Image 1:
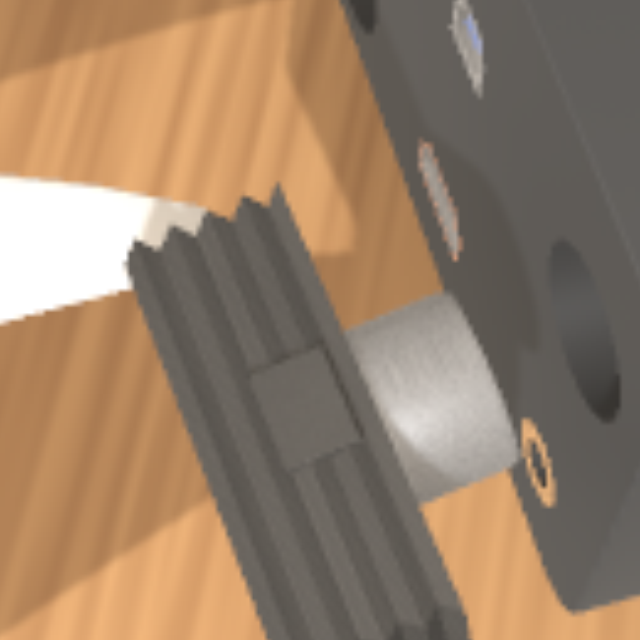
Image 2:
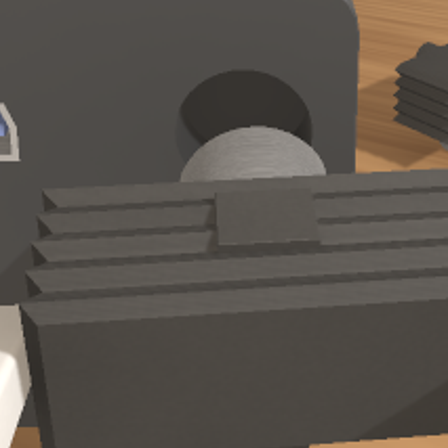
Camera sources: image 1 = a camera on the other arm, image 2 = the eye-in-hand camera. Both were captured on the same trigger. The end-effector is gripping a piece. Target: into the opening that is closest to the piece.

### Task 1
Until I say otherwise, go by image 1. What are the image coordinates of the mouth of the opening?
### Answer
(583, 330)
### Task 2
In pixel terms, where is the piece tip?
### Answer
(482, 375)
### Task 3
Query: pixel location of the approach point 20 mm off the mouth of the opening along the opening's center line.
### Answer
(420, 372)
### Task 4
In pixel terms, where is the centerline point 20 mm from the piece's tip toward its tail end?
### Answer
(323, 442)
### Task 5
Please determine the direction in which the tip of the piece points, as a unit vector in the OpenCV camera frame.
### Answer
[0.92, -0.37, 0.09]
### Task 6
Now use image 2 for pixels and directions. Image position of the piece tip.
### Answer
(252, 183)
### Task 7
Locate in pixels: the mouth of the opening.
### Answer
(243, 132)
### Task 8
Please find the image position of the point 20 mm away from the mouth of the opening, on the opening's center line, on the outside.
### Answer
(240, 201)
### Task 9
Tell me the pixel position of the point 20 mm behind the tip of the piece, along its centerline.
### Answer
(264, 288)
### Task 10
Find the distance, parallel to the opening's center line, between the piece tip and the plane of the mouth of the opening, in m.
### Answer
0.013 m
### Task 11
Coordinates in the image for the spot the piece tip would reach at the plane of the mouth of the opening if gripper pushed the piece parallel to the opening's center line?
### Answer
(254, 140)
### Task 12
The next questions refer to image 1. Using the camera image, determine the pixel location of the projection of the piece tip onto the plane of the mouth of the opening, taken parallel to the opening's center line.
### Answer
(586, 348)
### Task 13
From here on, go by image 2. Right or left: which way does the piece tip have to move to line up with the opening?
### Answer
left
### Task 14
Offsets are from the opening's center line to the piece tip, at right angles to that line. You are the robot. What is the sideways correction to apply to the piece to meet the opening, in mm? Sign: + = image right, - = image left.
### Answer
-2 mm
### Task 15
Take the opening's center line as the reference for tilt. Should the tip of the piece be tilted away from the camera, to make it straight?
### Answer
Yes
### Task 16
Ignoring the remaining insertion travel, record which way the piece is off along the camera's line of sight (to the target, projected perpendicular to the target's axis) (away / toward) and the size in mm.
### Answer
Away, 1 mm
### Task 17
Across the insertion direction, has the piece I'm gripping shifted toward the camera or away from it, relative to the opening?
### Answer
It has shifted away from the camera.
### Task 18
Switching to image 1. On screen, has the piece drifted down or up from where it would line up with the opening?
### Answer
Down
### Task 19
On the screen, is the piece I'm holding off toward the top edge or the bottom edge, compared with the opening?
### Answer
bottom
